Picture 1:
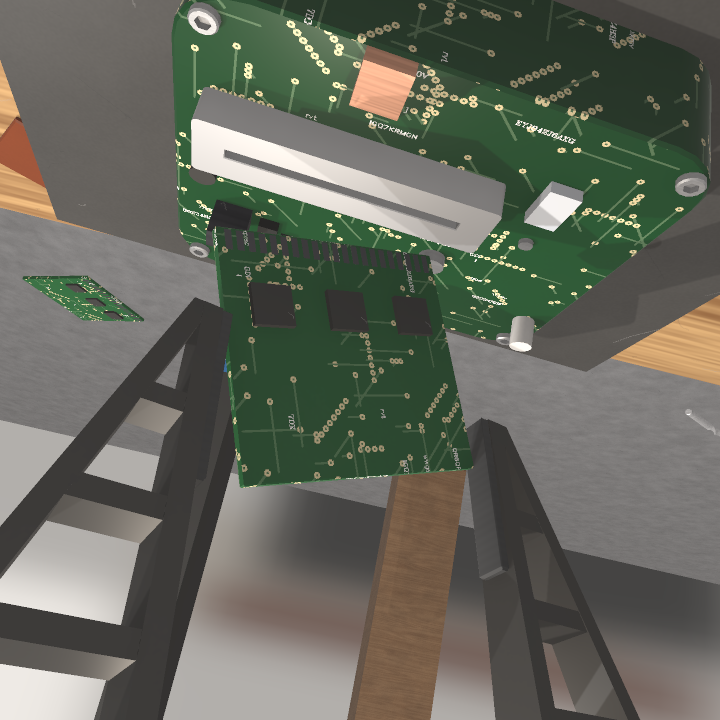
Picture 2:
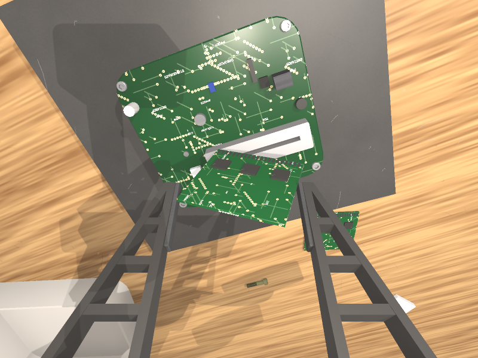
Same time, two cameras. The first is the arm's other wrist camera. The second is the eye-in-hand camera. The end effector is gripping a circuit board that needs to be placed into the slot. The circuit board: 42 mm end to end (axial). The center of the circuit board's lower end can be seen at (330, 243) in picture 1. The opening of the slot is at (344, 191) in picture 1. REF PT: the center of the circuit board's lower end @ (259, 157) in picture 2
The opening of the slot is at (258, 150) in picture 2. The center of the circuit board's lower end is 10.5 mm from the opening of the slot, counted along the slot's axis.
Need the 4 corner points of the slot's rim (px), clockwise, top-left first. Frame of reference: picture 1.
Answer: (225, 150), (459, 223), (455, 229), (224, 158)

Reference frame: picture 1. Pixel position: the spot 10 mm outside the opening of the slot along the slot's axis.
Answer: (332, 237)

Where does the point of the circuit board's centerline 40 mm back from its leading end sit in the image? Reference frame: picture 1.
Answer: (367, 465)

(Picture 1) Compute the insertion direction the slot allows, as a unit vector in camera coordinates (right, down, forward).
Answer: [0.20, -0.91, 0.37]

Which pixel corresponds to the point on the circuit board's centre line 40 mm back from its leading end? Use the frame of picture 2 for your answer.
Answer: (229, 209)

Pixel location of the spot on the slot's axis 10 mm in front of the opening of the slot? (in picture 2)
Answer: (259, 158)

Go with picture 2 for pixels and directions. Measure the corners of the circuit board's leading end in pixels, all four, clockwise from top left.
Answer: (218, 148), (303, 162), (303, 165), (219, 151)

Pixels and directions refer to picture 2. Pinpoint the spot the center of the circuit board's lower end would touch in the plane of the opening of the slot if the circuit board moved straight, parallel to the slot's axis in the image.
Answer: (257, 148)

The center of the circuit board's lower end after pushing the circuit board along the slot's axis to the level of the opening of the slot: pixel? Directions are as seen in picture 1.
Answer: (342, 195)

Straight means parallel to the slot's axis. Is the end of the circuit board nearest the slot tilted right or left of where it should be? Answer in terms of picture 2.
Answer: right

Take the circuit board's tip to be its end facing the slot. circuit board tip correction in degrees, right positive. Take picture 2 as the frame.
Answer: -21

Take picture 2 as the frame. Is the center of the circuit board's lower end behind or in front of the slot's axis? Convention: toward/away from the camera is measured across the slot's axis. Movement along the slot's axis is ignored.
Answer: In front

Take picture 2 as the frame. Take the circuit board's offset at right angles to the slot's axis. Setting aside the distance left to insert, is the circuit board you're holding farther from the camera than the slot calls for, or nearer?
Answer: Nearer

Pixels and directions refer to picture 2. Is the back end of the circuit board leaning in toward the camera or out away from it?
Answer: away

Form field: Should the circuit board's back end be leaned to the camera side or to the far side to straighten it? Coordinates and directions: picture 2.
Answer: The back end should be leaned 3° to the camera side.

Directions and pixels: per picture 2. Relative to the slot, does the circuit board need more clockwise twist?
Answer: No.

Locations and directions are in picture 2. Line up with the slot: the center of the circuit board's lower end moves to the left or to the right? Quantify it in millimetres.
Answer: 0 mm

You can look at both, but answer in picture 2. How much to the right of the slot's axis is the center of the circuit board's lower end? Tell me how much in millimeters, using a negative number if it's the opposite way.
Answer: 0

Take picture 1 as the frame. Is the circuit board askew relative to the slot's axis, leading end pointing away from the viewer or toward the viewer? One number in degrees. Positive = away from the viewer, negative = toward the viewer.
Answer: -1

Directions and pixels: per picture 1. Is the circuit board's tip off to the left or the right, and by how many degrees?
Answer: The left, 21°

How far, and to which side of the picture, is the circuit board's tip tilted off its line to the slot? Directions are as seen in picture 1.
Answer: 21° to the left
